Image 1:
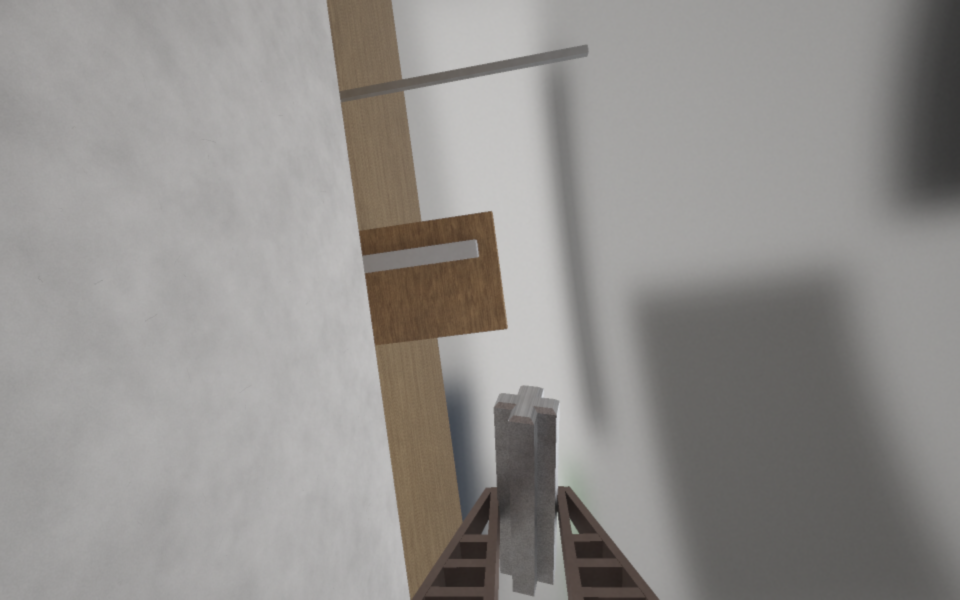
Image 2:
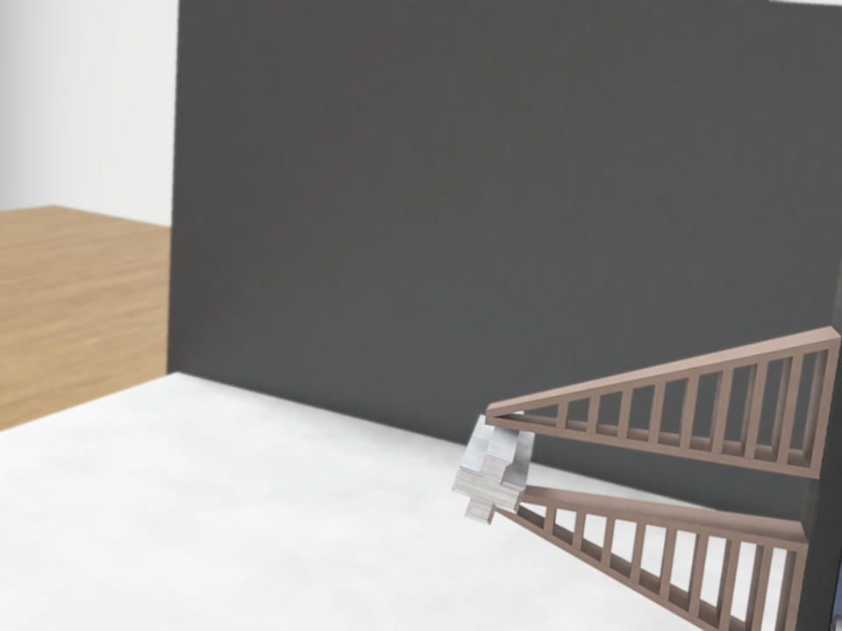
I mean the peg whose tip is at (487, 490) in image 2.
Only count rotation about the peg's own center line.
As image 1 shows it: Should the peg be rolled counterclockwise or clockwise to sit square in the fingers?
counterclockwise
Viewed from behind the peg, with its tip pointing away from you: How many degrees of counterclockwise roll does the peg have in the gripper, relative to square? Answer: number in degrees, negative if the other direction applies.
12
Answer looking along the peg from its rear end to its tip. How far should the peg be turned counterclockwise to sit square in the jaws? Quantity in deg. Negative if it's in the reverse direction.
-12
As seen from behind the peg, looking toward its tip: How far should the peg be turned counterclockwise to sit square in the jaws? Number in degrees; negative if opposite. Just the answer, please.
-12
